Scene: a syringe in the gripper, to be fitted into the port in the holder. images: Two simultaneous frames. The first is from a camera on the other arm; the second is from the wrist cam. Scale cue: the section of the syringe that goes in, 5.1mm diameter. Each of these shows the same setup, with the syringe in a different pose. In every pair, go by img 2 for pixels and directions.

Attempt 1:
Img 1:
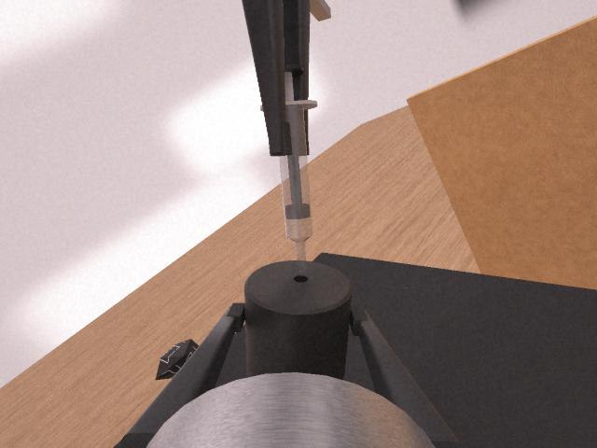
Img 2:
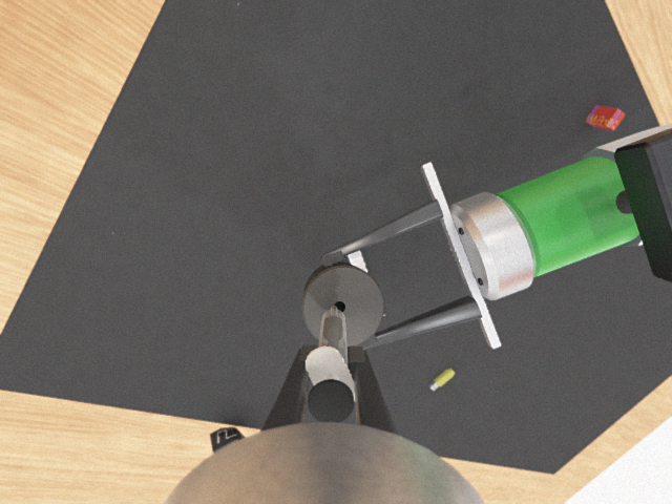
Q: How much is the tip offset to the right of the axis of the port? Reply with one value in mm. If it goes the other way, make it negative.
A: -3.7

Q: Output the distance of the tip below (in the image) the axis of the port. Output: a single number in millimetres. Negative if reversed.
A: 0.6

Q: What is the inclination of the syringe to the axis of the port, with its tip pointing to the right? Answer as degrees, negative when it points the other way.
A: 5

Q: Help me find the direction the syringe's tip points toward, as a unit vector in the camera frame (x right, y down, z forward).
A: [0.00, -0.17, 0.99]

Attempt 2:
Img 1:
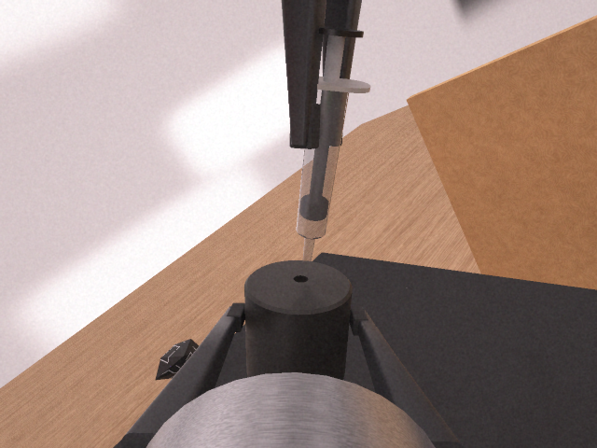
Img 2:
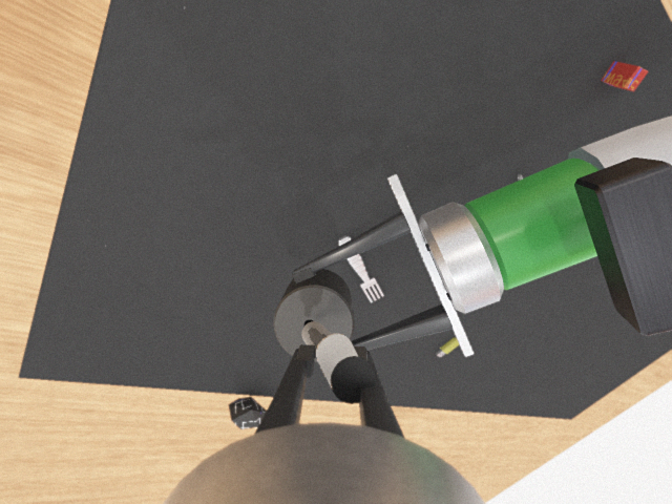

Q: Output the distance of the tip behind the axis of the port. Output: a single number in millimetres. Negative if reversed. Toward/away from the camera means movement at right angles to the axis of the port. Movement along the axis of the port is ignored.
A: -2.8

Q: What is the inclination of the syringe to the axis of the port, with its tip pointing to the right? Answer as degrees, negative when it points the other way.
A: -12

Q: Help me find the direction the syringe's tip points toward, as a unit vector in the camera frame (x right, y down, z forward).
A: [-0.25, 0.02, 0.97]

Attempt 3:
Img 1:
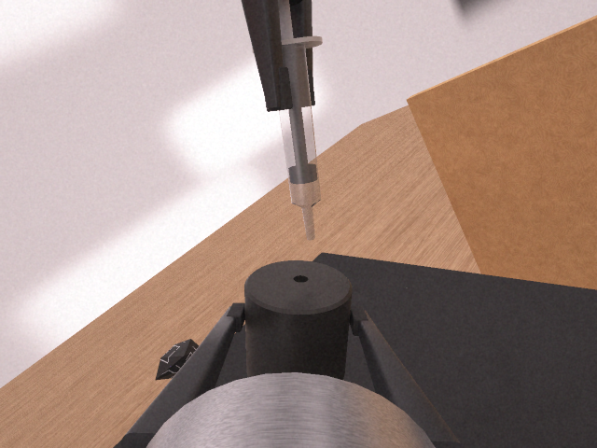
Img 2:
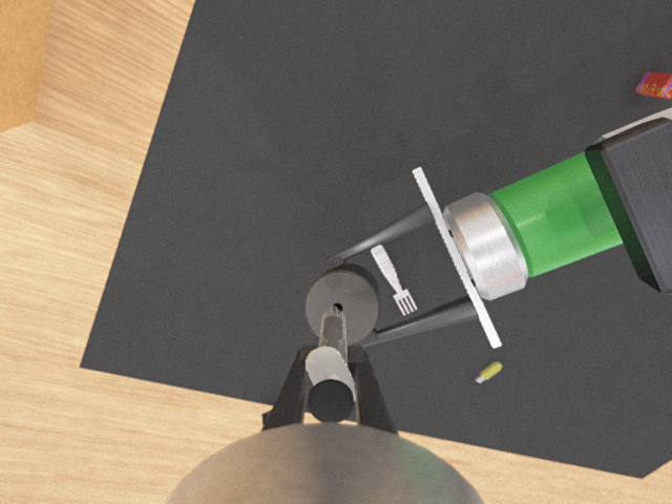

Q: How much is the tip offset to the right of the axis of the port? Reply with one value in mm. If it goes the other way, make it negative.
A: 0.6

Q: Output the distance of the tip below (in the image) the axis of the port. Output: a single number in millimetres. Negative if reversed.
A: -4.8

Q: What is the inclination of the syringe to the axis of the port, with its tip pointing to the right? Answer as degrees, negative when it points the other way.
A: -7

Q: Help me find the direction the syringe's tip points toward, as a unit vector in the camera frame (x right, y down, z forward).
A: [0.00, -0.17, 0.99]

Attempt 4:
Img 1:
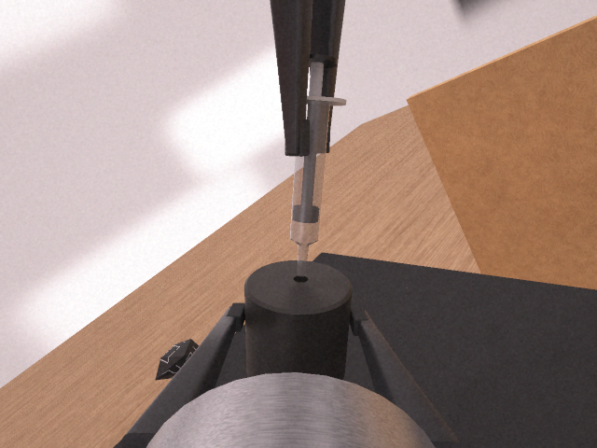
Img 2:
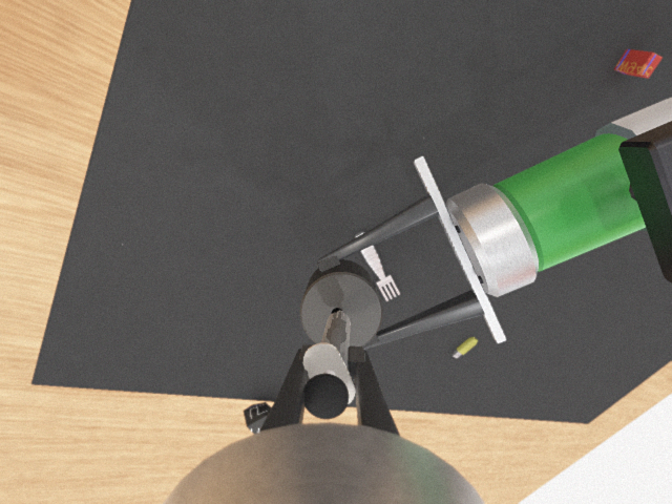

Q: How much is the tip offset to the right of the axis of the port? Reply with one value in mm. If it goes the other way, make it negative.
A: 2.1

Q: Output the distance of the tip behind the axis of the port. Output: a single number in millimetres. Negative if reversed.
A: -1.1

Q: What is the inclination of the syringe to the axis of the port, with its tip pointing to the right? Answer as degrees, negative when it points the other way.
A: 3

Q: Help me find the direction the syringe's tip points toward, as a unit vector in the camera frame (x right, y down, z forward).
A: [0.06, -0.12, 0.99]

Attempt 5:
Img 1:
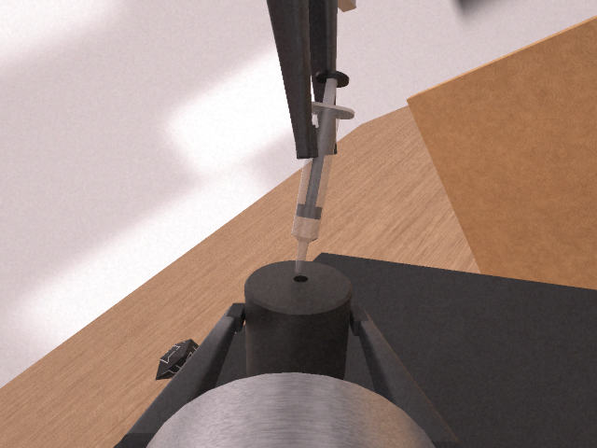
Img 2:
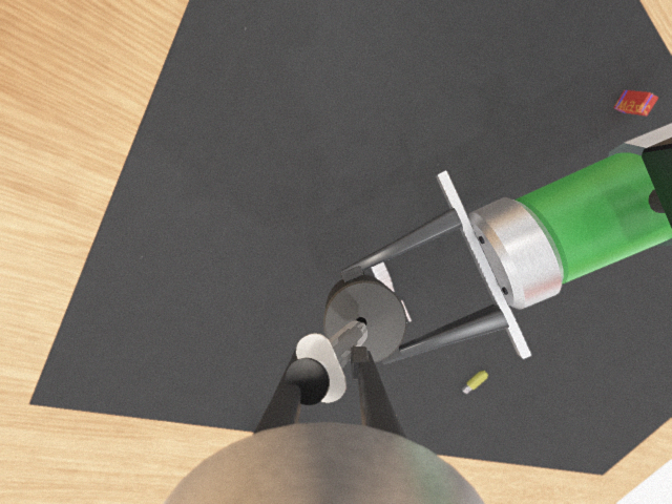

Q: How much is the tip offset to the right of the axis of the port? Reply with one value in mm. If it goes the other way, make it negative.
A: 0.8

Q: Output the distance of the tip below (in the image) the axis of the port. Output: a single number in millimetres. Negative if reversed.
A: 1.1

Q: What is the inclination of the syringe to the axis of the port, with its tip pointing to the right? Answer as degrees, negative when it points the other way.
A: 16

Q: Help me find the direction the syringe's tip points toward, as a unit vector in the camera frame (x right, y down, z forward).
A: [0.27, 0.01, 0.96]
